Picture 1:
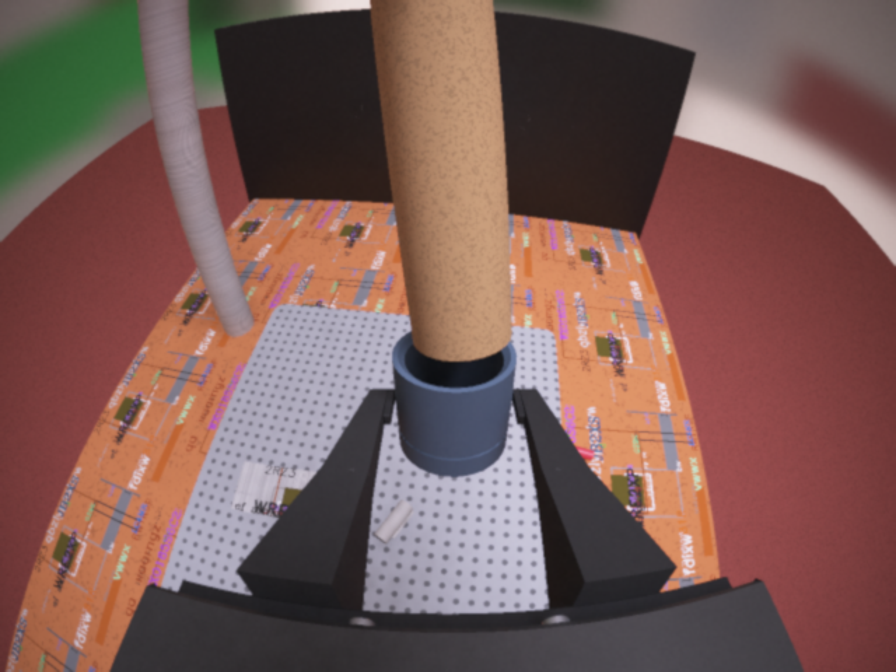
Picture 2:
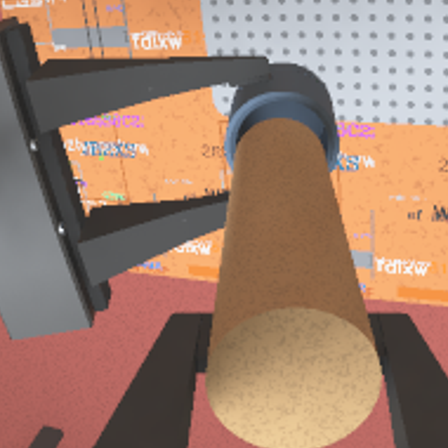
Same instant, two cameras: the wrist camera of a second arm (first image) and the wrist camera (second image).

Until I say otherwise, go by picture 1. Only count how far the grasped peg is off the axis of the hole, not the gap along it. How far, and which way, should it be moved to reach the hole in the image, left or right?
2.3 mm left
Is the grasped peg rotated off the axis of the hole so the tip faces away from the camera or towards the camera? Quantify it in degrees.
2 degrees towards
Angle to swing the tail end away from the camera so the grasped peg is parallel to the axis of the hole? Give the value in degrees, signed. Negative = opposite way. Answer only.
-2
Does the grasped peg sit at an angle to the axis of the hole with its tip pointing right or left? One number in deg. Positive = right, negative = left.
6
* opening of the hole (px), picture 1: [454, 352]
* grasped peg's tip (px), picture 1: [462, 333]
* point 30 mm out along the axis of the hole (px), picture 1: [455, 264]
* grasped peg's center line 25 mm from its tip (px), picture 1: [455, 256]
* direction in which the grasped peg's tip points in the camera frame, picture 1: [0.09, 0.87, 0.49]
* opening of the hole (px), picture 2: [282, 146]
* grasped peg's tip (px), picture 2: [279, 161]
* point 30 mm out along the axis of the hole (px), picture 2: [281, 183]
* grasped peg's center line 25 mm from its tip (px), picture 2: [281, 186]
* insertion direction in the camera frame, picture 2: [0.00, -0.46, 0.89]
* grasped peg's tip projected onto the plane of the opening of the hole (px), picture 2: [279, 153]
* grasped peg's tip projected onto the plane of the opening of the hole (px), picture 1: [461, 354]
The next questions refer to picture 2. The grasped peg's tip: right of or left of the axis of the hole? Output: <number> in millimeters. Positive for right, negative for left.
-0.7
